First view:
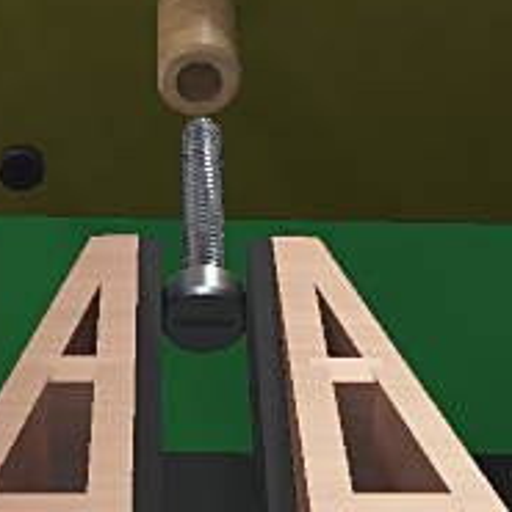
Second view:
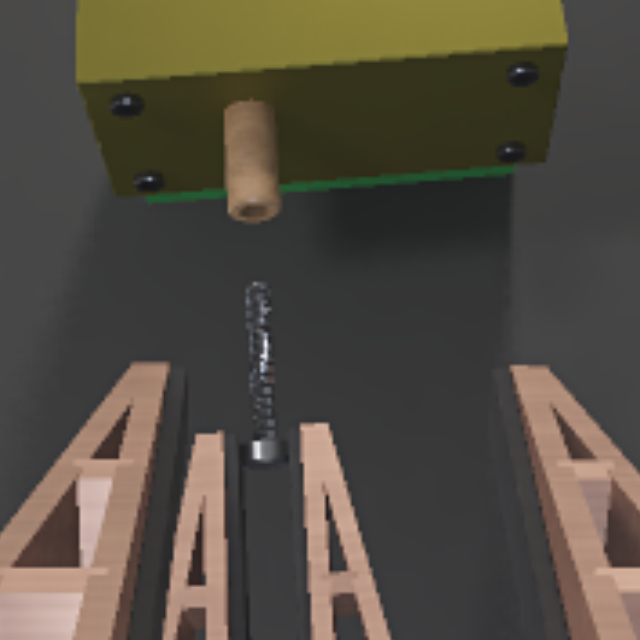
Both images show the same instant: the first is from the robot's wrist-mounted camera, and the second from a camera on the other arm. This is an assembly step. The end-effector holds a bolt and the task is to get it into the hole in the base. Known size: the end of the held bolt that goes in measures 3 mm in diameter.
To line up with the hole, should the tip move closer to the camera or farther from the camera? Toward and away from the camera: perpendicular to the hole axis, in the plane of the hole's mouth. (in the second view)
Farther
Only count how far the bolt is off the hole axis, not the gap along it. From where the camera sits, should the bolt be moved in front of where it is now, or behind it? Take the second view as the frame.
behind
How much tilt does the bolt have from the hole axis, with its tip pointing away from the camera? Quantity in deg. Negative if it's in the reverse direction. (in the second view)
-7
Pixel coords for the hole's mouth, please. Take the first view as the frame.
(198, 82)
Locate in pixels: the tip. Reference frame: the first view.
(202, 133)
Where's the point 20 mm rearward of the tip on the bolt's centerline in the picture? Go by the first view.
(204, 309)
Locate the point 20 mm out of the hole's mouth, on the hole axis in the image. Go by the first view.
(203, 211)
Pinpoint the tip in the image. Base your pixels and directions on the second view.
(257, 286)
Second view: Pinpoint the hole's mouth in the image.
(254, 212)
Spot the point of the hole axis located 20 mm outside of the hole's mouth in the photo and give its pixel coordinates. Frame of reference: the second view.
(261, 364)
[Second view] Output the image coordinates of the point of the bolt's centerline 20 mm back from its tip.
(265, 453)
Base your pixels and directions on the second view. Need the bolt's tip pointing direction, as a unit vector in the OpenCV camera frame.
[-0.08, -0.91, 0.41]
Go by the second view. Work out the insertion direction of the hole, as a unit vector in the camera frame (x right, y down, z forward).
[-0.09, -0.85, 0.52]
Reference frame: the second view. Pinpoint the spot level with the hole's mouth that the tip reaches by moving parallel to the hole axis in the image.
(253, 208)
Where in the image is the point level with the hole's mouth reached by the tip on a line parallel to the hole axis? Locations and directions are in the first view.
(199, 70)
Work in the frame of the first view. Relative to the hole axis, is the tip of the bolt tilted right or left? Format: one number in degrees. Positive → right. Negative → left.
1
